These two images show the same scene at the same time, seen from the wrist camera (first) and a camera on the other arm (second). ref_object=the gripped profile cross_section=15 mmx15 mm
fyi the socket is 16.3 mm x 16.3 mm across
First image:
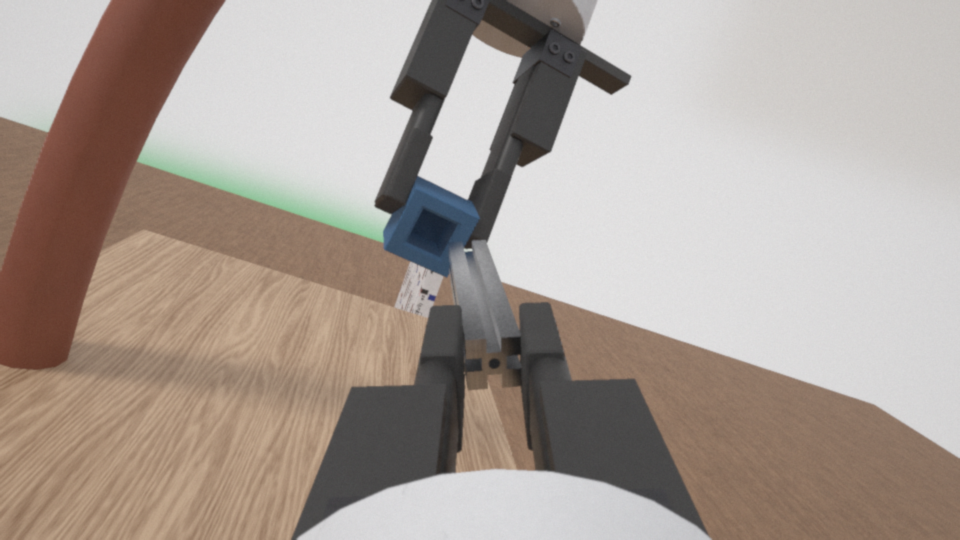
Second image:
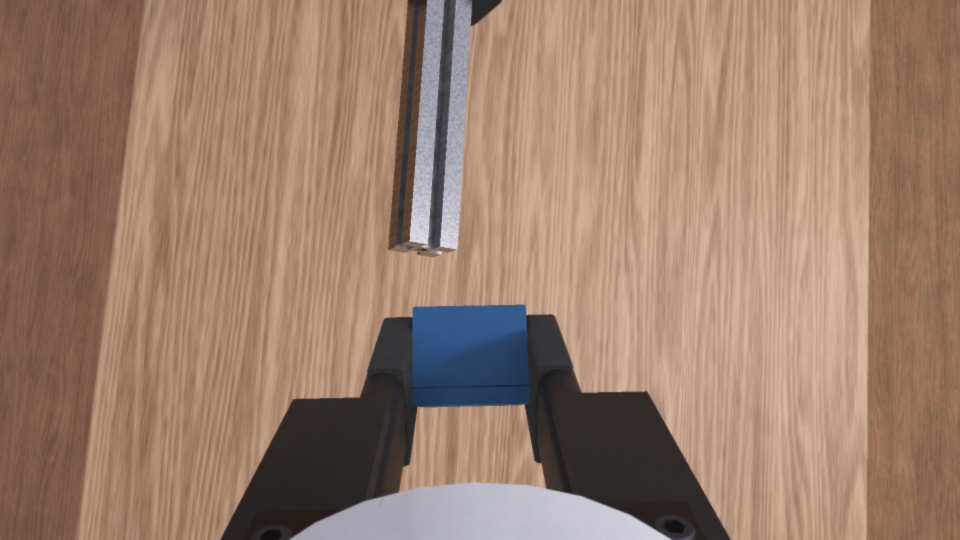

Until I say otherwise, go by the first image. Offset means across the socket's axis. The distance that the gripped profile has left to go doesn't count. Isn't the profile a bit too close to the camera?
No
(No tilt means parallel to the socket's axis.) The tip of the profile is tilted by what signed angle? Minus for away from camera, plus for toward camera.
-3.9°
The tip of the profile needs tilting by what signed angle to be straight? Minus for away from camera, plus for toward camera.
+3.9°
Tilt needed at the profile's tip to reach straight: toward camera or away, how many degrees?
Toward, 3.9°
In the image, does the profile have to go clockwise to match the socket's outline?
Yes.
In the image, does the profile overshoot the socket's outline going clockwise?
No.
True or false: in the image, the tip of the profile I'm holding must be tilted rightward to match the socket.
False
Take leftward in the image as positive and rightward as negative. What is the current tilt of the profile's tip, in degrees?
-2.0°
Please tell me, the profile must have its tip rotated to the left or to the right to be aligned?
To the left.
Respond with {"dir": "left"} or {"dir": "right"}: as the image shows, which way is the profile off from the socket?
{"dir": "right"}
